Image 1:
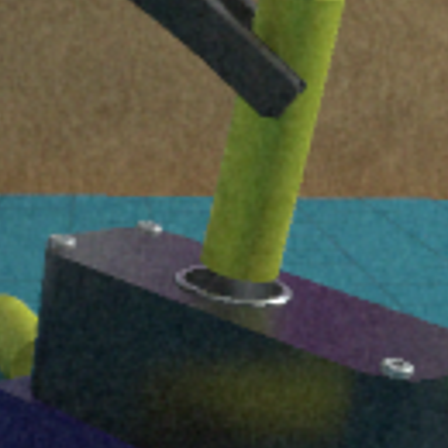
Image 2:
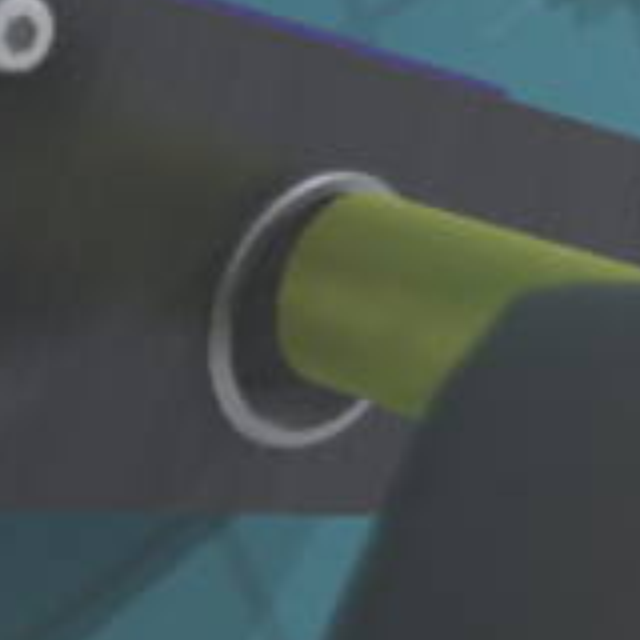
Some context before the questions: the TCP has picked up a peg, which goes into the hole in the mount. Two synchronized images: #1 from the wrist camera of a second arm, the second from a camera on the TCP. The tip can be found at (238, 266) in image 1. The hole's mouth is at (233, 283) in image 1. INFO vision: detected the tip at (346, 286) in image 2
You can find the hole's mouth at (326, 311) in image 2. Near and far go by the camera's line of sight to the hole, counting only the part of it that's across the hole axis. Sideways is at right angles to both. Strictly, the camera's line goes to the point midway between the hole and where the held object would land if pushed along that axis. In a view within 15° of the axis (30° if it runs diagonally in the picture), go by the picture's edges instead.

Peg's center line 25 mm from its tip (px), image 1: (267, 146)
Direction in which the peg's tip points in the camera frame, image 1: [-0.20, 0.93, 0.32]
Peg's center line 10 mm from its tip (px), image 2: (442, 317)
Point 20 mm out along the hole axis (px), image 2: (505, 376)
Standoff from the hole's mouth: 2.7 mm
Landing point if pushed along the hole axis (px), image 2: (324, 278)
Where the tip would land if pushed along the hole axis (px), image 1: (236, 279)
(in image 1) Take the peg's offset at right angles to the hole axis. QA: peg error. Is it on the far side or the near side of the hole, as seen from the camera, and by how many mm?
Far side, 2.9 mm
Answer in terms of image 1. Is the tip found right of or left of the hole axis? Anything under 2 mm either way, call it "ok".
ok
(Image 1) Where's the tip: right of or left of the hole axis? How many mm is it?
0.5 mm right
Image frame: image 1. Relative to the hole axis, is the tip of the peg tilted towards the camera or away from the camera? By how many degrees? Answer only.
3 deg away
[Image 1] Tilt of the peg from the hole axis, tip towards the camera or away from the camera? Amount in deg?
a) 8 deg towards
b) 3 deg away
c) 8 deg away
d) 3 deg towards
b
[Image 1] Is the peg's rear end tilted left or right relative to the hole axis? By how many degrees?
4 deg right
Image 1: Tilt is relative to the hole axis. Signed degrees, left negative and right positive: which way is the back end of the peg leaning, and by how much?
+4°
